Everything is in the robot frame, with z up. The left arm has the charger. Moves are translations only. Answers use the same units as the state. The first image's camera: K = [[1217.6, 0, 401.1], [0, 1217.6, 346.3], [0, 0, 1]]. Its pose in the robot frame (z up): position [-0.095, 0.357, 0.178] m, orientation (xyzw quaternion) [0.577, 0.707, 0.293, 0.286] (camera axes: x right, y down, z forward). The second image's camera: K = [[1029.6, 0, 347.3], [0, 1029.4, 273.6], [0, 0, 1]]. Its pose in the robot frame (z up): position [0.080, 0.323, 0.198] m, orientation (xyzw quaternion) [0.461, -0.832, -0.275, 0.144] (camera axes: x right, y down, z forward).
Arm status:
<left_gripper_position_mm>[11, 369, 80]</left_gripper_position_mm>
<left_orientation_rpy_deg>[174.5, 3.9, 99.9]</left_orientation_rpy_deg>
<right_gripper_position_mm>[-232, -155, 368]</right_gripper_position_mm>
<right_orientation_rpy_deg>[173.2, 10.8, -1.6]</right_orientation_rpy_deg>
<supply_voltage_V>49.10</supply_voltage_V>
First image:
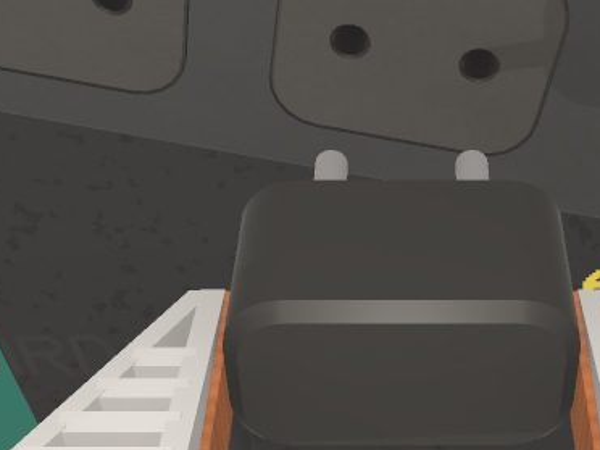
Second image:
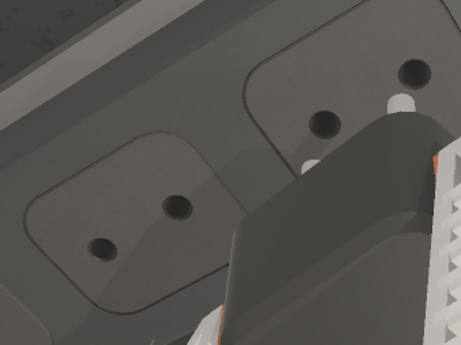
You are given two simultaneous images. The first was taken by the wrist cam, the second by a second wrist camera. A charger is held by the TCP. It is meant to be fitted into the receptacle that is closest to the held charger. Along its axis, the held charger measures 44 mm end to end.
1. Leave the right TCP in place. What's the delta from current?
[0, 0, 0]
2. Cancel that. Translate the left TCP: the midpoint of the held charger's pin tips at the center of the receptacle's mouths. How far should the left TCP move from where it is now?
[-4, 0, -20]
